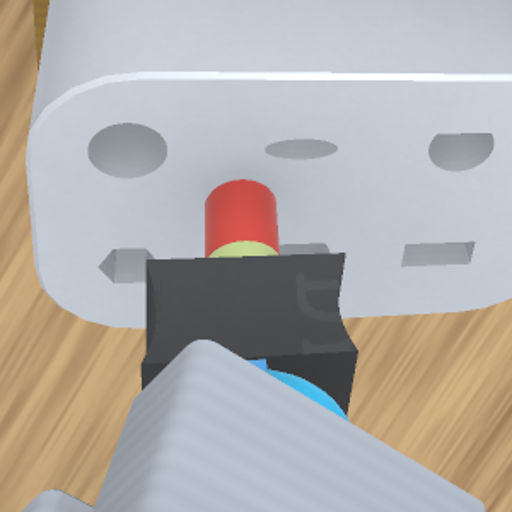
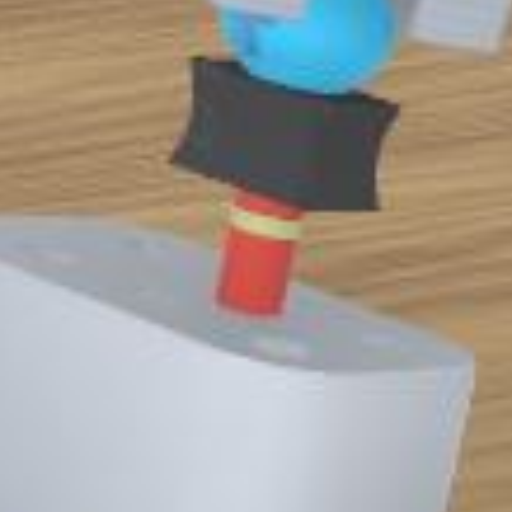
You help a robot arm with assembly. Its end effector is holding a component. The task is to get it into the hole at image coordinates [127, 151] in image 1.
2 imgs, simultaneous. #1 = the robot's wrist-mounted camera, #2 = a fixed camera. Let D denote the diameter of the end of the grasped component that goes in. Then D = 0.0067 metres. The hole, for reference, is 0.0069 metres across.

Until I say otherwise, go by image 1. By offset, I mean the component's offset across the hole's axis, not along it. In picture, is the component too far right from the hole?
Yes
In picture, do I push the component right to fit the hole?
No
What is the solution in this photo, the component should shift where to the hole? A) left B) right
A
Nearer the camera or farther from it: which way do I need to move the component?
Nearer the camera.
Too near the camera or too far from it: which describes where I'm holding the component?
Too far from it.
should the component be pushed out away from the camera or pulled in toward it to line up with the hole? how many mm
pulled in toward the camera, 6.5 mm
